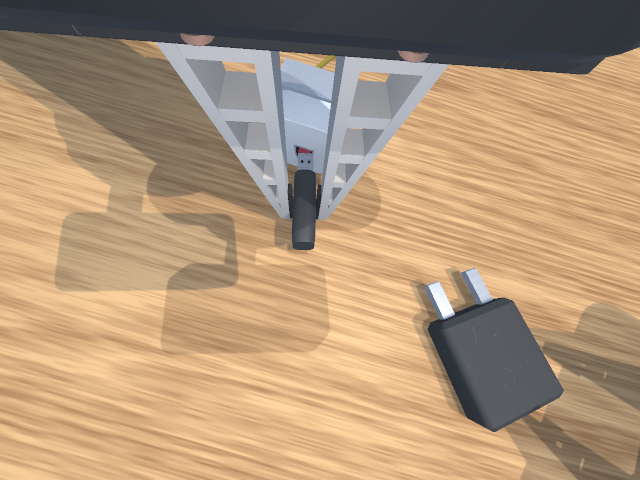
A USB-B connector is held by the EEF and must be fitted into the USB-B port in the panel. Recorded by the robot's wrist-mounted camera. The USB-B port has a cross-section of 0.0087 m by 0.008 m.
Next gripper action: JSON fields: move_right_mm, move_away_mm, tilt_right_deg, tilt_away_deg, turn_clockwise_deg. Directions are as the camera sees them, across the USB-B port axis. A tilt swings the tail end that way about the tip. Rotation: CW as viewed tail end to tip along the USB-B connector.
{"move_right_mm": -1.7, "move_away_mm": 1.5, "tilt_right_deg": -16, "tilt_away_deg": 6, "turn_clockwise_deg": 2}
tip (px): (305, 157)
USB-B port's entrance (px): (303, 153)
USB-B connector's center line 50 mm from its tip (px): (303, 246)
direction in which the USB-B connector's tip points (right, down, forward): [0.00, -0.93, 0.37]
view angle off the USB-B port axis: 53°
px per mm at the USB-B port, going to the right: 1.9
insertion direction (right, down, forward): [0.29, -0.89, 0.35]
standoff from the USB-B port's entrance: 2.8 mm
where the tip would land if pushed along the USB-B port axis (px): (307, 153)
